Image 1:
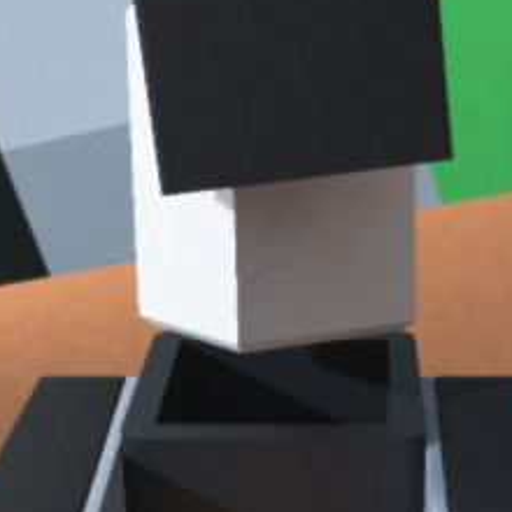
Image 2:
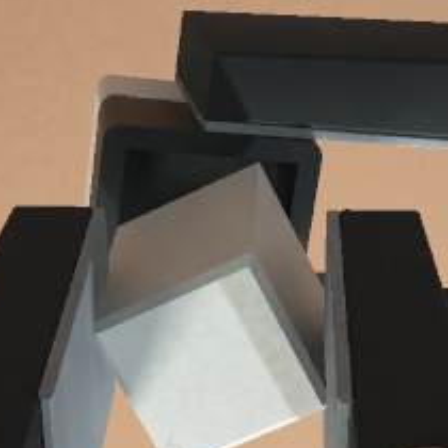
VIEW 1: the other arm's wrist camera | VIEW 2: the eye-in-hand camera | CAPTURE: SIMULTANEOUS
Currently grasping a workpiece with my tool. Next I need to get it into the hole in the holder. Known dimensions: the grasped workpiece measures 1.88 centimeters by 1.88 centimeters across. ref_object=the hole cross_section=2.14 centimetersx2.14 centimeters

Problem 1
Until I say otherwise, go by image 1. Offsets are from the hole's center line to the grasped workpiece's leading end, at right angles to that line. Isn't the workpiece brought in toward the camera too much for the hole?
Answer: Yes

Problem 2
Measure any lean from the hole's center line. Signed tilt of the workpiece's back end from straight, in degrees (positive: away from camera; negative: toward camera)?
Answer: +10°
